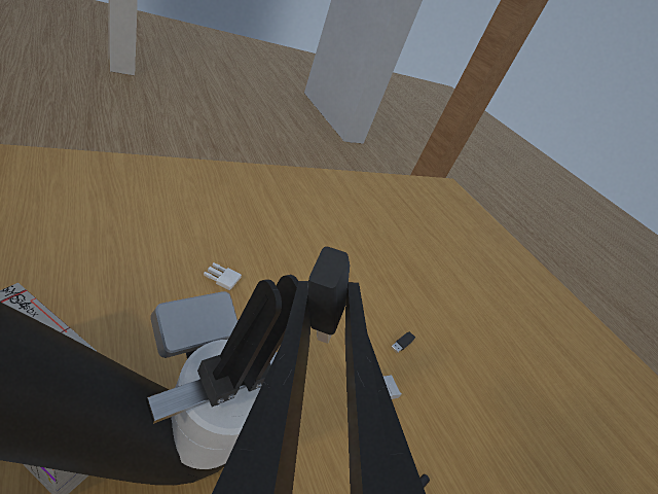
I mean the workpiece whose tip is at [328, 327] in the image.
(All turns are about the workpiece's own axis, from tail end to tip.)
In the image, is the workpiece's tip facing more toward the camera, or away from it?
Away

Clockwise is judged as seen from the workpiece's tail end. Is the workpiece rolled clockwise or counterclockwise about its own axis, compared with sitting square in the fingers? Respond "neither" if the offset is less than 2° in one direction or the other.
Clockwise

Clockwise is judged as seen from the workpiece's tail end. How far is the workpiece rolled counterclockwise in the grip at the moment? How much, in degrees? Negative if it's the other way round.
-19
